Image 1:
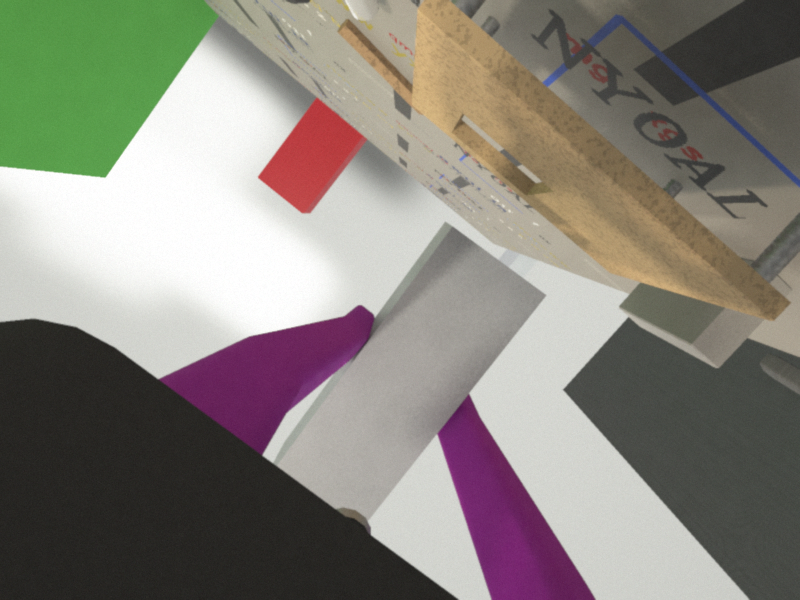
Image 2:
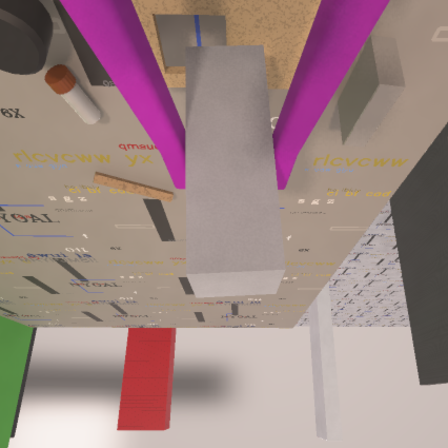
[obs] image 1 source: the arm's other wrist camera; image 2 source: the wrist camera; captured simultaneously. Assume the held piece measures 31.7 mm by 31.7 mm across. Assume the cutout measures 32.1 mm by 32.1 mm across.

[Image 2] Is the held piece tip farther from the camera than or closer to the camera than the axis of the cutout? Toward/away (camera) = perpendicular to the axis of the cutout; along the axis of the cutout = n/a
closer
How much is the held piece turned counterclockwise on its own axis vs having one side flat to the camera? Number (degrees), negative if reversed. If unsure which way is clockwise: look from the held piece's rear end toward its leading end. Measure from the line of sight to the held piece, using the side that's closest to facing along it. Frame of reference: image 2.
-1
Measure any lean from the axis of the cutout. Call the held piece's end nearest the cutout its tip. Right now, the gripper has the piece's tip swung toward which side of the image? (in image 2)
Left
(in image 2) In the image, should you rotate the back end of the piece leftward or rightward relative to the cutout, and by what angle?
Leftward, 3°
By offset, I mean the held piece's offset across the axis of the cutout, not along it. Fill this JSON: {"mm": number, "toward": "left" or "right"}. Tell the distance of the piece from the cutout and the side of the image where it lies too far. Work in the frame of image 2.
{"mm": 15.6, "toward": "right"}
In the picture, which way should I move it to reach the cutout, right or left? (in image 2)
left
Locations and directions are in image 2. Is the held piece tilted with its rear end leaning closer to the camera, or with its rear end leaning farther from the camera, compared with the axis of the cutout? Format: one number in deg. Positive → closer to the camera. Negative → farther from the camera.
-1
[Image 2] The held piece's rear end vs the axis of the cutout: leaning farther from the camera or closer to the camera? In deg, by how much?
1 degree farther
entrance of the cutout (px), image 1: (497, 159)
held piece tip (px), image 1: (491, 254)
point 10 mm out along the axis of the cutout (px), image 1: (476, 185)
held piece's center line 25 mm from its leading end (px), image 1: (441, 320)
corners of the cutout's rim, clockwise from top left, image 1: (462, 113), (554, 191), (525, 195), (451, 132)
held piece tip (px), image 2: (225, 76)
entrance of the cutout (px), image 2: (193, 46)
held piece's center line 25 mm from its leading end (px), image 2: (228, 122)
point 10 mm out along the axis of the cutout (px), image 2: (191, 62)
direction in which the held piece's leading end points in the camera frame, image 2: [-0.06, -0.94, 0.35]
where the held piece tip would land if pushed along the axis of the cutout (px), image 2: (226, 39)
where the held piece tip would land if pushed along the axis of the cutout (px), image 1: (542, 193)
